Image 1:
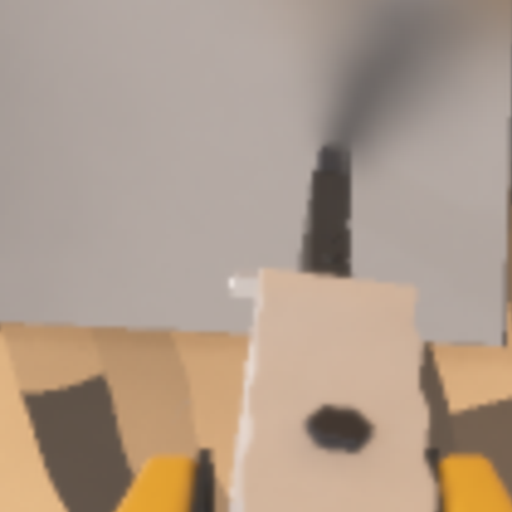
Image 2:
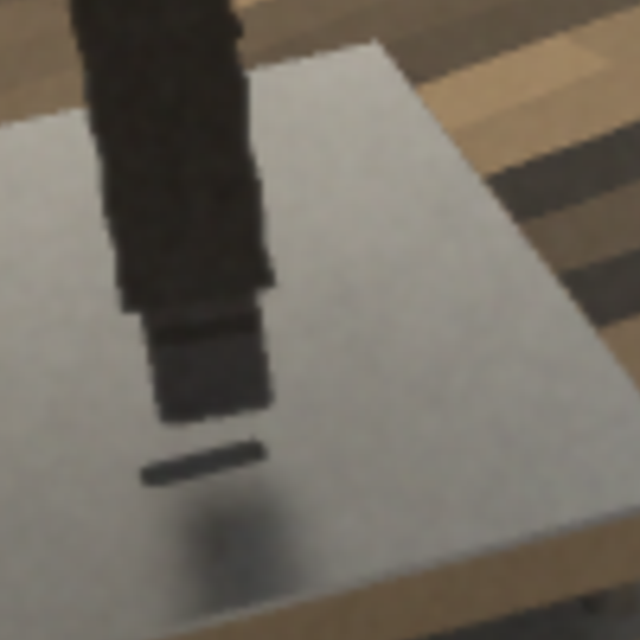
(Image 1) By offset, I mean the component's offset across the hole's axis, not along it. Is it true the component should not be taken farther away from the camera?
No

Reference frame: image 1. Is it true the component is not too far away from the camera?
Yes

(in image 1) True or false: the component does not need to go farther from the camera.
False

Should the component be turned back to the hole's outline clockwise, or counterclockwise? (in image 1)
counterclockwise

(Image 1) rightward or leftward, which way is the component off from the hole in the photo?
leftward

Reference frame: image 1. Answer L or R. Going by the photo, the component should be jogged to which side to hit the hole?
R

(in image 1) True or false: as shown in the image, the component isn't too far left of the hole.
False

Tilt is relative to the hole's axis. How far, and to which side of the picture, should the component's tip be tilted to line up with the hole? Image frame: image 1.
6° to the right

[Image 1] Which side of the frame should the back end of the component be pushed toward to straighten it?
Left
